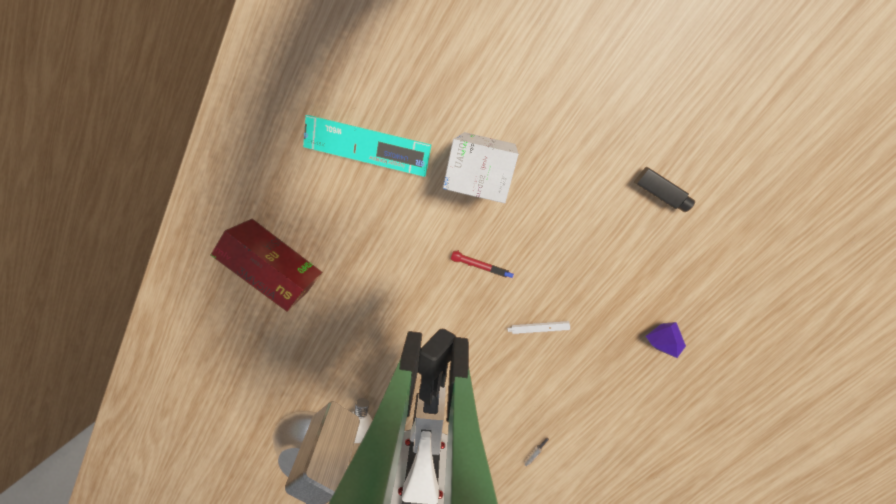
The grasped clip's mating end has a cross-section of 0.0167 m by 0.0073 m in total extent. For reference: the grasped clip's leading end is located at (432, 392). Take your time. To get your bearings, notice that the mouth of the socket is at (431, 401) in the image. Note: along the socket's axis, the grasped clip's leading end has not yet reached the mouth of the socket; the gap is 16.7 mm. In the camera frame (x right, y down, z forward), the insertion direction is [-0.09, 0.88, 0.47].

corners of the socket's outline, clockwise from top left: (425, 388), (439, 389), (438, 414), (422, 413)
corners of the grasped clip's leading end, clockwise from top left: (434, 379), (445, 386), (429, 405), (418, 398)
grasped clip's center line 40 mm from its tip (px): (438, 342)
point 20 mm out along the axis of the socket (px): (433, 376)
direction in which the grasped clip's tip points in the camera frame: [-0.10, 0.81, 0.57]
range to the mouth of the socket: 24.8 cm
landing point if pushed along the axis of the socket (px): (430, 413)
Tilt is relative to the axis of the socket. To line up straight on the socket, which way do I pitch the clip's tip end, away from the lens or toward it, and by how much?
Toward the lens, 7°
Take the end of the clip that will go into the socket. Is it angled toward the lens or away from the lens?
Away from the lens
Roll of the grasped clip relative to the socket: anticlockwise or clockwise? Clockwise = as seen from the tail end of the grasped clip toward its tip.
clockwise
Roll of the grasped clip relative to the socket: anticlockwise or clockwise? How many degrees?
clockwise, 30 degrees
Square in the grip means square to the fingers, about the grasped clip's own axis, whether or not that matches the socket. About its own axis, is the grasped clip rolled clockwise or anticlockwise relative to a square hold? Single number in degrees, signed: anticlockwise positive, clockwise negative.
-29
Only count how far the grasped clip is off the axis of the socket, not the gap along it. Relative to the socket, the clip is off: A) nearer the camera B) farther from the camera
A
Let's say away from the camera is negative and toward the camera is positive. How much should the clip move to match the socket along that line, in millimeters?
-9 mm
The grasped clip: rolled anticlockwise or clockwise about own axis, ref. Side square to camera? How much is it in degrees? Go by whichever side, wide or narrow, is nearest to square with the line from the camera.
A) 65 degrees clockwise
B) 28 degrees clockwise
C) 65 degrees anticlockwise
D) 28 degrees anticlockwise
B
